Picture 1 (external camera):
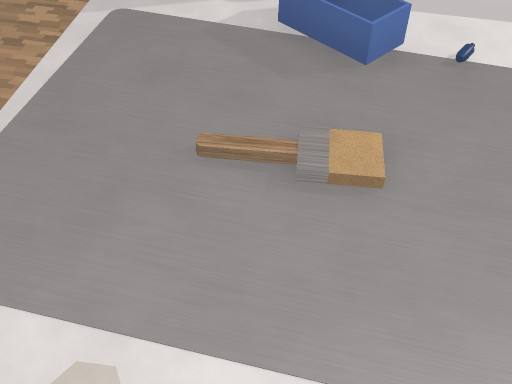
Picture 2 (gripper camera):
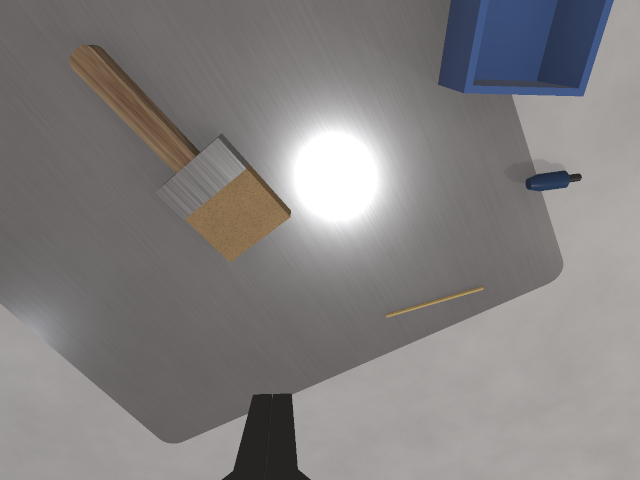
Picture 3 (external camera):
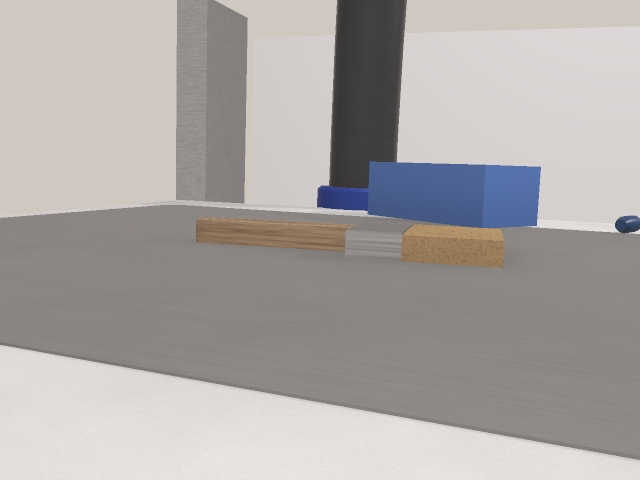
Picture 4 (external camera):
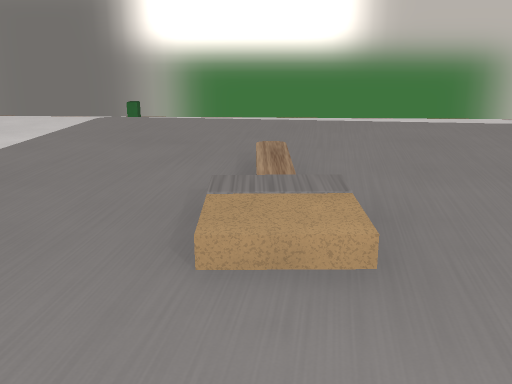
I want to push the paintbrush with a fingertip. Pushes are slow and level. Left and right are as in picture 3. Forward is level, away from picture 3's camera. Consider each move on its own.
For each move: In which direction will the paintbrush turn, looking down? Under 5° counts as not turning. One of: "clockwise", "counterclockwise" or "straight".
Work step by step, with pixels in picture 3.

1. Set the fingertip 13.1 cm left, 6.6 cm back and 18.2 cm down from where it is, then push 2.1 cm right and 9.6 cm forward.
Center of mass: (375, 238)
Path: (217, 245) to (278, 226)
Looking along the push, its line passes 6.3 cm left of the center of mass.
Pushing on the left turns it clockwise.
Answer: clockwise

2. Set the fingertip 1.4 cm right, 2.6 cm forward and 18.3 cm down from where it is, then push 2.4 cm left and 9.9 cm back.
Center of mass: (375, 238)
Path: (490, 236) to (495, 259)
Looking along the push, its line passes 5.8 cm left of the center of mass.
Pushing on the left turns it clockwise.
Answer: clockwise

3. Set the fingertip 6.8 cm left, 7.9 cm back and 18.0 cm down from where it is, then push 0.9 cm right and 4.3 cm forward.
Center of mass: (375, 238)
Path: (361, 248) to (374, 237)
Looking along the push, its line passes 0.1 cm right of the center of mass.
That leaves almost no lever to turn it.
Answer: straight

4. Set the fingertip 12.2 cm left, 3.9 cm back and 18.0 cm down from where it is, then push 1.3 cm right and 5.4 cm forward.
Center of mass: (375, 238)
Path: (244, 234) to (278, 224)
Looking along the push, its line passes 6.0 cm left of the center of mass.
Pushing on the left turns it clockwise.
Answer: clockwise

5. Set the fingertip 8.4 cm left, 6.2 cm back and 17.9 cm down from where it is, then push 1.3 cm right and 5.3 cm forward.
Center of mass: (375, 238)
Path: (325, 240) to (348, 229)
Looking along the push, its line passes 1.7 cm left of the center of mass.
Pushing on the left turns it clockwise.
Answer: clockwise

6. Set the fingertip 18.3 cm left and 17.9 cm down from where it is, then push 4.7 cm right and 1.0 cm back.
Center of mass: (375, 238)
Path: (141, 222) to (224, 226)
The line of the push goes through the center of mass.
That leaves almost no lever to turn it.
Answer: straight

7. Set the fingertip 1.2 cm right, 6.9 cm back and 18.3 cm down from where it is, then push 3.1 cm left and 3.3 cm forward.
Center of mass: (375, 238)
Path: (541, 259) to (455, 247)
Looking along the push, its line passes 2.2 cm right of the center of mass.
Pushing on the right turns it counterclockwise.
Answer: counterclockwise

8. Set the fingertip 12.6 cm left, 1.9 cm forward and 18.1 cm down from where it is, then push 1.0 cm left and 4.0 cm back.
Center of mass: (375, 238)
Path: (249, 225) to (221, 232)
Looking along the push, its line passes 7.7 cm right of the center of mass.
Pushing on the right turns it counterclockwise.
Answer: counterclockwise
